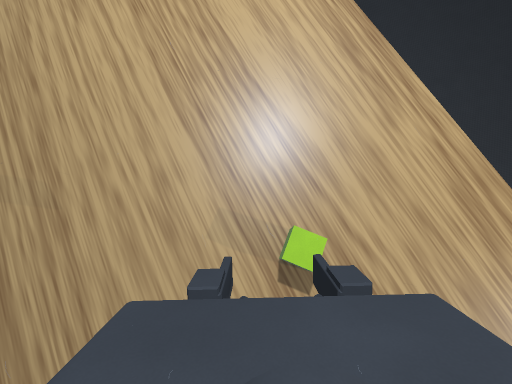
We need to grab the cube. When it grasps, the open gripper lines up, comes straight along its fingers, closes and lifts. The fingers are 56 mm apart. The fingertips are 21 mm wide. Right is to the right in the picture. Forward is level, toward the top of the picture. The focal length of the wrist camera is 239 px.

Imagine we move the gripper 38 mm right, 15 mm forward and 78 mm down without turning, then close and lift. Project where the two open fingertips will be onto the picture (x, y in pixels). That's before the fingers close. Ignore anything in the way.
[277, 251] and [331, 250]

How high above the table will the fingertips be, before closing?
22 mm

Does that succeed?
Yes.

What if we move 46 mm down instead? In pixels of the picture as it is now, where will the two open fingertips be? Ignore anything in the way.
[238, 267] and [301, 266]

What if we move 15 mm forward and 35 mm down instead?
[237, 250] and [302, 248]
